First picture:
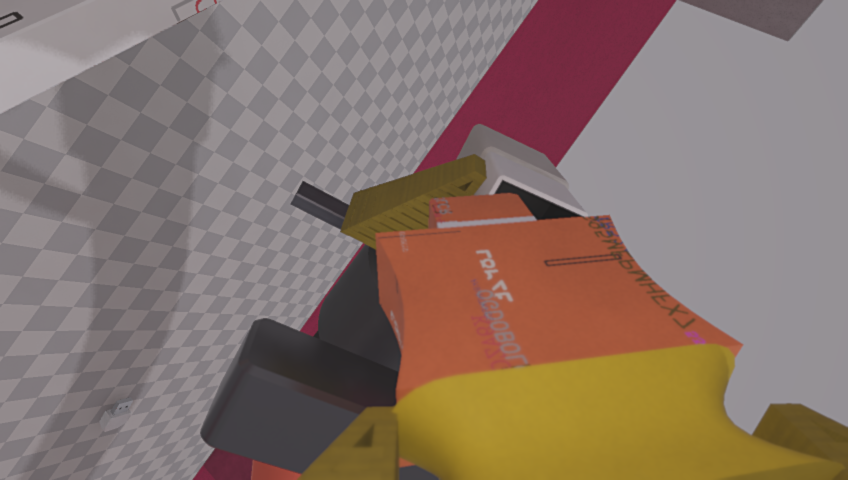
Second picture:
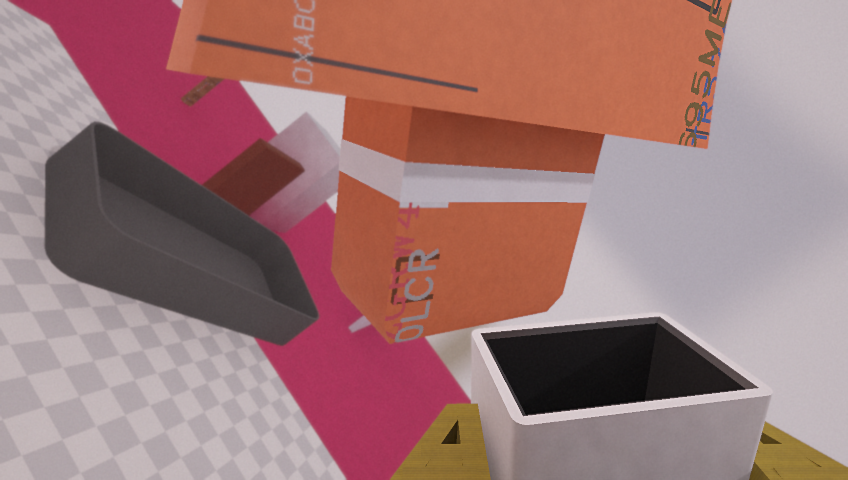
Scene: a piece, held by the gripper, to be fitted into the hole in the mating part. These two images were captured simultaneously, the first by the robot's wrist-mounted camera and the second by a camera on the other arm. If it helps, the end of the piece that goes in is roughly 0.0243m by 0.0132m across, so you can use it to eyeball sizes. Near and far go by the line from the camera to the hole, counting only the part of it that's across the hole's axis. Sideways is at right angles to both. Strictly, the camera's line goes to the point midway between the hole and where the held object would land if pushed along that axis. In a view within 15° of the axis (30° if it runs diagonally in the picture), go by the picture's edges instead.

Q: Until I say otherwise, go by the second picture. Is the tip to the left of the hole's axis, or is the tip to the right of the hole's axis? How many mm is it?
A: left, 19 mm

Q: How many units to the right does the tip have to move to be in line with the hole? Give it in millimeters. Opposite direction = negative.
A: 19

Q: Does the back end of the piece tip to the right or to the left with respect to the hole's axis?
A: right

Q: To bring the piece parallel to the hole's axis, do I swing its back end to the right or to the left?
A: left

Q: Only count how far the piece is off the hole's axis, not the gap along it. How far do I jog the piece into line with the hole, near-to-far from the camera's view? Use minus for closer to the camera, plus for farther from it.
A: +9 mm

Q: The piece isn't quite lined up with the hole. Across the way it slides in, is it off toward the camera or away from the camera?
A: toward

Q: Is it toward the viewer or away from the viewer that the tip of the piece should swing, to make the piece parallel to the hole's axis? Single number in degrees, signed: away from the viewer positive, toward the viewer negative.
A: 3

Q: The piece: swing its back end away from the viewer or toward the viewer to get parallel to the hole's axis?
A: toward

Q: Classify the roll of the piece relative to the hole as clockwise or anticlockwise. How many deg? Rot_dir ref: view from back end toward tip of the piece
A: anticlockwise, 25°

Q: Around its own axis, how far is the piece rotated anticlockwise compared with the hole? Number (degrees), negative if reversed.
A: 25

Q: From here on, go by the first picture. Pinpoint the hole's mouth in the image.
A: [528, 222]

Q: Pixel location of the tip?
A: [469, 214]

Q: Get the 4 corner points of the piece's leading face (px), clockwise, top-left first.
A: [432, 198], [509, 193], [504, 229], [431, 235]

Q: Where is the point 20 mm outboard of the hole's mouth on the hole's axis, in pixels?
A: [545, 256]

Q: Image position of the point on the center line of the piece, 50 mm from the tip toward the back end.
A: [538, 351]

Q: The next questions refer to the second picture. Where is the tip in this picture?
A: [446, 301]

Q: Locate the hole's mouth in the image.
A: [603, 357]

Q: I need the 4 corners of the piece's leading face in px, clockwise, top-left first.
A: [341, 291], [484, 274], [546, 311], [389, 344]

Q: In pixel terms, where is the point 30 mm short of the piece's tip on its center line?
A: [495, 25]

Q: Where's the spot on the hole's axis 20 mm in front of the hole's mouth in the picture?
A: [621, 213]

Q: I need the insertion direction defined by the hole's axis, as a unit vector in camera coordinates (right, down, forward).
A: [0.03, 0.95, 0.31]

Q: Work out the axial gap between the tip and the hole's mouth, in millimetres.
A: 11 mm

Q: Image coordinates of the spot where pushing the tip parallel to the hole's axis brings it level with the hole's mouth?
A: [447, 378]

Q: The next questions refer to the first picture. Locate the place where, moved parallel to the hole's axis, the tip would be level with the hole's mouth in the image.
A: [465, 198]
